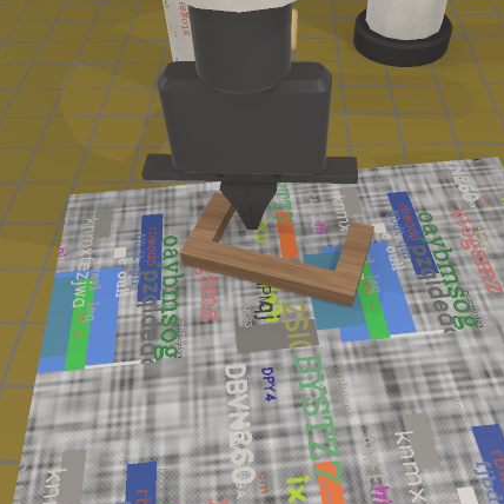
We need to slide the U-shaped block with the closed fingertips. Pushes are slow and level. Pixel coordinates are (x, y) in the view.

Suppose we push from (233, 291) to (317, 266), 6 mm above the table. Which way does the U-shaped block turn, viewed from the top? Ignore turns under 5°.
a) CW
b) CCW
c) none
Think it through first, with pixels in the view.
In the view, it goes mostly right.
The center of mass is at (274, 255).
The push's line passes below the center of mass.
Pushing right, below the center of mass, turns it counterclockwise.
Answer: b
